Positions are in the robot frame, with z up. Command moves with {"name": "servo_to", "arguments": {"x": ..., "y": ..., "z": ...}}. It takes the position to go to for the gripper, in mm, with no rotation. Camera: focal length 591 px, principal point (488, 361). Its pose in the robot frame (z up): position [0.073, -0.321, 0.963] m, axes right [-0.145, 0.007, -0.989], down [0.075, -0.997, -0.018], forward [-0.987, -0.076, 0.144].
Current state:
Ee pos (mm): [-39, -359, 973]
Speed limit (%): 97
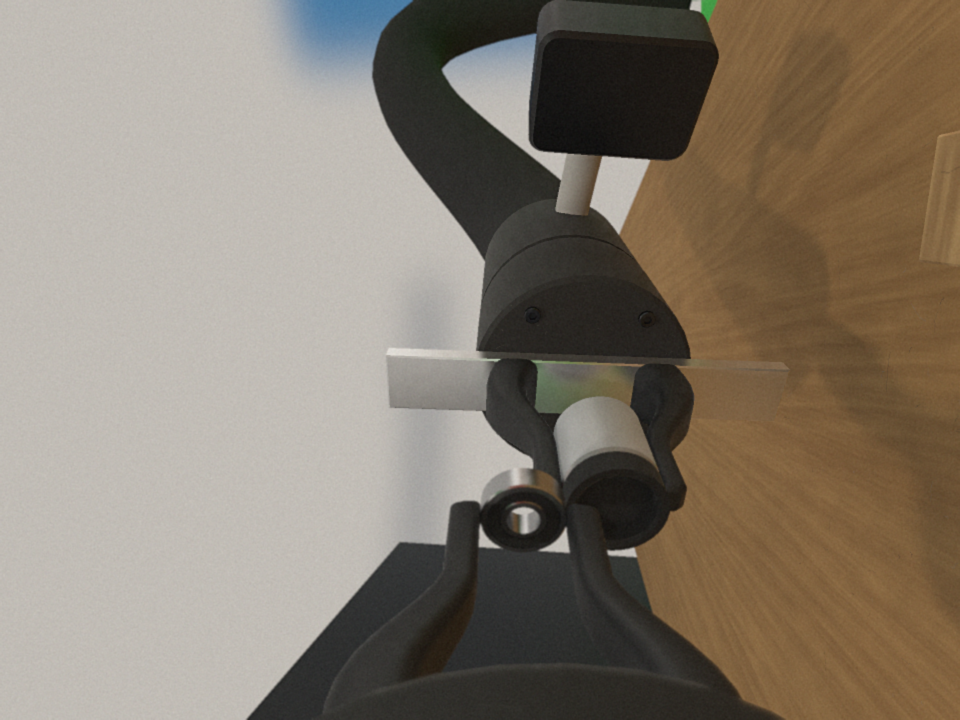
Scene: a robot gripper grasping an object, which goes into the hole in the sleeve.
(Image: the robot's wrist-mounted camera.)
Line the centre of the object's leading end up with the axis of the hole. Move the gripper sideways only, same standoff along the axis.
{"name": "servo_to", "arguments": {"x": -45, "y": -367, "z": 952}}
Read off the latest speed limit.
97%
